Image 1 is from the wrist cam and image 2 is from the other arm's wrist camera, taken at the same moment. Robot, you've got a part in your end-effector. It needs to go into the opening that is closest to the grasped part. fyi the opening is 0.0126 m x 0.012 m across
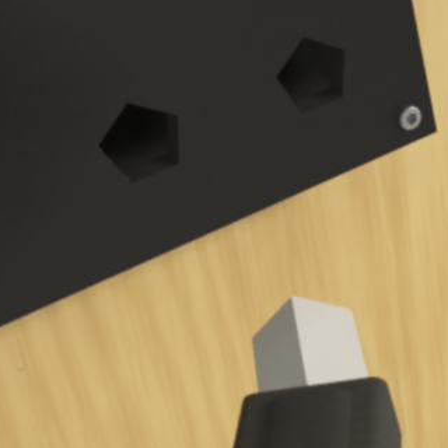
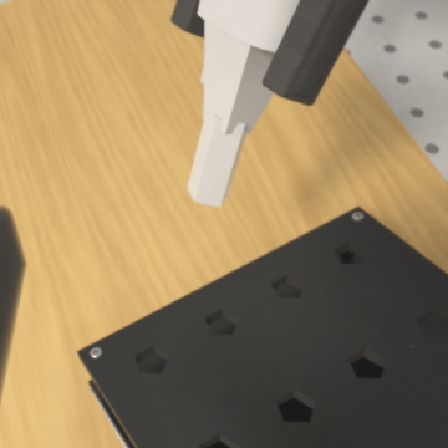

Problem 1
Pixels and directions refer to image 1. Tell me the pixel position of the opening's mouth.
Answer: (143, 142)
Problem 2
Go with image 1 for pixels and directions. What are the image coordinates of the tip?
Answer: (305, 333)
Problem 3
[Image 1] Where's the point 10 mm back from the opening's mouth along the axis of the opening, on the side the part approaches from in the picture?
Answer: (166, 165)
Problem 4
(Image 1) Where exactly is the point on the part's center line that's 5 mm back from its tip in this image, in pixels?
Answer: (310, 359)
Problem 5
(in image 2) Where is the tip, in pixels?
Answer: (207, 196)
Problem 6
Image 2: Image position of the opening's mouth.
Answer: (221, 322)
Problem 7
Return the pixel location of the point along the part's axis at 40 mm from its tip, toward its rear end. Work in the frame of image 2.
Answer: (250, 42)
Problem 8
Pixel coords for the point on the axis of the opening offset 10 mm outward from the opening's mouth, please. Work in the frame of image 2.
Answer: (221, 304)
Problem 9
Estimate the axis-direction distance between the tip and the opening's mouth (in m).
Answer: 0.051 m
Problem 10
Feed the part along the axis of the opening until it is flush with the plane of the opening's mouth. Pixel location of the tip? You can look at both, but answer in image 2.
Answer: (210, 310)
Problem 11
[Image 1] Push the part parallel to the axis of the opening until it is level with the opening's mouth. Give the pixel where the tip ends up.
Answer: (161, 182)
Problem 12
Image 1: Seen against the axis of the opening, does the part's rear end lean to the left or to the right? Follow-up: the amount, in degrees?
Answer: left, 20°
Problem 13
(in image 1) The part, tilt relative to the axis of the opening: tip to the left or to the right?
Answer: right
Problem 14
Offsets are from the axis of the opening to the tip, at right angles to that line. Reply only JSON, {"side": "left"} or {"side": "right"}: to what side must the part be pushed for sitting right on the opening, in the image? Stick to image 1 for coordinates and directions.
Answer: {"side": "left"}
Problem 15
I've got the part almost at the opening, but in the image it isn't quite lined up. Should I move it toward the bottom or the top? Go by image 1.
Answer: top
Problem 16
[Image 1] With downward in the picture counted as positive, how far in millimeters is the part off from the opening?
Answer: +7 mm
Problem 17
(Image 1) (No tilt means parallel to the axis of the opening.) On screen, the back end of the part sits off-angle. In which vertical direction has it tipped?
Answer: Down
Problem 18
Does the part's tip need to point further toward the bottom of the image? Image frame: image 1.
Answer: Yes
